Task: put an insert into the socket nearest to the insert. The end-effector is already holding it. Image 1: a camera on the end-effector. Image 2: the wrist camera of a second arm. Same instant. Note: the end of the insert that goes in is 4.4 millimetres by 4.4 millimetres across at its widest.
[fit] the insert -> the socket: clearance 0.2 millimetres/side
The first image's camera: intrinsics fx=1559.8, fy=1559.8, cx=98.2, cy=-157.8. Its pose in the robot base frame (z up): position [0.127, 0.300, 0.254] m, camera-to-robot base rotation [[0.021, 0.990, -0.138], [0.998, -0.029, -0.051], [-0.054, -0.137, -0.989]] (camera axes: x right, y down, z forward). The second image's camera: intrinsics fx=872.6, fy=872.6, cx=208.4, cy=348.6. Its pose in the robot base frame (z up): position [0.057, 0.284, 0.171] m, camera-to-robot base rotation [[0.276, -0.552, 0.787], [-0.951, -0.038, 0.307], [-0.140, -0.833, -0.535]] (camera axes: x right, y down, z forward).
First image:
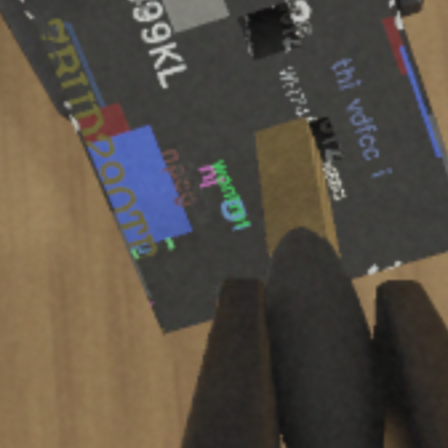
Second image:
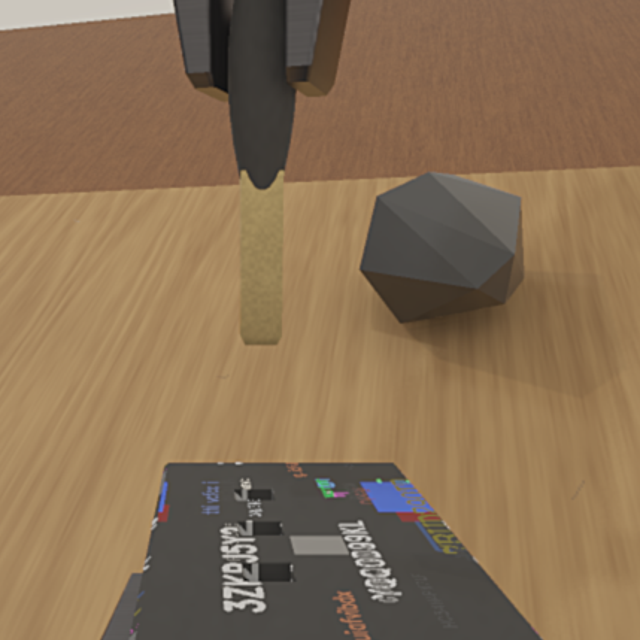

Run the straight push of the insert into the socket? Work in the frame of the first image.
Yes. It's lined up and straight, so push it straight in.
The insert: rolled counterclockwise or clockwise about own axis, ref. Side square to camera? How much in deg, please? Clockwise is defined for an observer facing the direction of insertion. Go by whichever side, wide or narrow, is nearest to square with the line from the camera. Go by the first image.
counterclockwise, 11°
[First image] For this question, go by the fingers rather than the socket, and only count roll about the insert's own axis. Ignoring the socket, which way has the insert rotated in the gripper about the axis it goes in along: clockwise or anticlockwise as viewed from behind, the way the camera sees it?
anticlockwise
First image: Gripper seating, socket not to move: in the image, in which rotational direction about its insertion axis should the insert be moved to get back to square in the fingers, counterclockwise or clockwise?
Clockwise
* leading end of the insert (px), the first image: (287, 140)
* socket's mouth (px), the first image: (269, 31)
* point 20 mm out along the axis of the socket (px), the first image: (285, 136)
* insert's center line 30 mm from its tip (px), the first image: (322, 371)
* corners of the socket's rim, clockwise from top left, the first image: (237, 17), (285, 2), (301, 45), (253, 61)
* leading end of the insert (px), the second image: (260, 343)
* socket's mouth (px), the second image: (260, 527)
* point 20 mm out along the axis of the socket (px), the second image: (261, 350)
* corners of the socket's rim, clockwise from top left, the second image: (237, 520), (280, 520), (283, 535), (238, 535)
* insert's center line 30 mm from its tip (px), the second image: (262, 59)
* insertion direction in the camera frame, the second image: [0.00, 0.99, 0.12]
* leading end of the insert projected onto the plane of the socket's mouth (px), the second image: (258, 527)
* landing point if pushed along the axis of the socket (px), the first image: (271, 32)
